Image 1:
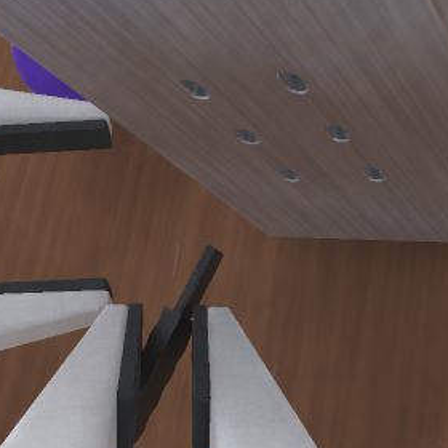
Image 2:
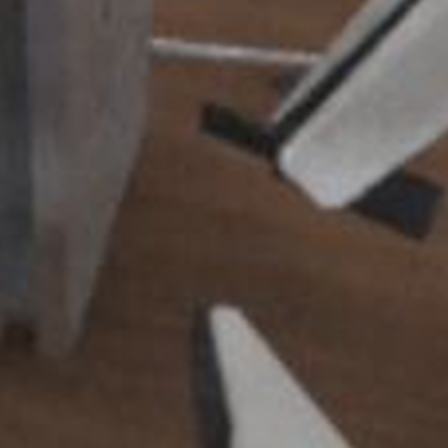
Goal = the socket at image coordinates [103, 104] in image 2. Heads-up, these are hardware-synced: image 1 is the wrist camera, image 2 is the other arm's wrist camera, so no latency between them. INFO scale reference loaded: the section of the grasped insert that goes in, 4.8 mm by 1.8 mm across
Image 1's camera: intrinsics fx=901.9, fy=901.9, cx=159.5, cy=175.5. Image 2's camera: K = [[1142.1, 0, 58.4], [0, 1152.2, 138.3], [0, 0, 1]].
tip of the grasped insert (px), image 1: (215, 249)
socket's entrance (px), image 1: (288, 175)
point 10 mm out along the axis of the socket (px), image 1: (279, 234)
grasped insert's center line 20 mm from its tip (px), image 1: (154, 367)
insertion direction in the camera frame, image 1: [0.18, -0.94, 0.30]
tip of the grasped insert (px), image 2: (203, 114)
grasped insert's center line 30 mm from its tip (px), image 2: (423, 210)
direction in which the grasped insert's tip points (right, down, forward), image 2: [-0.81, -0.39, 0.43]
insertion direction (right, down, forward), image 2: [-0.96, -0.18, 0.20]
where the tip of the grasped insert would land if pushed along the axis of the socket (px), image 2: (92, 94)
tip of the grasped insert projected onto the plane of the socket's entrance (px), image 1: (231, 158)
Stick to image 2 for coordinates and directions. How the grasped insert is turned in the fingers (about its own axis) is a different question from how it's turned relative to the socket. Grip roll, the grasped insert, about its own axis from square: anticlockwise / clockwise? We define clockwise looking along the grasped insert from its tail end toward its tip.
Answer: anticlockwise
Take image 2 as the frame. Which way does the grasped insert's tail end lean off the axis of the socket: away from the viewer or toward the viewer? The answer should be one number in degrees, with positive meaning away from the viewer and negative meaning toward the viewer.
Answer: -15
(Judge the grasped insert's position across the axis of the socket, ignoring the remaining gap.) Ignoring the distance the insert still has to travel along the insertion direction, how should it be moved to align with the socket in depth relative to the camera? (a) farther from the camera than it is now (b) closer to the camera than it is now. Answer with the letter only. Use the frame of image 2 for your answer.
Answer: a
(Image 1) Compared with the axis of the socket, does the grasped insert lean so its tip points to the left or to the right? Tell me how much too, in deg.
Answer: right, 18°
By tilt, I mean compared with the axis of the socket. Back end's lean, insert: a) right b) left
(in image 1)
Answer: b
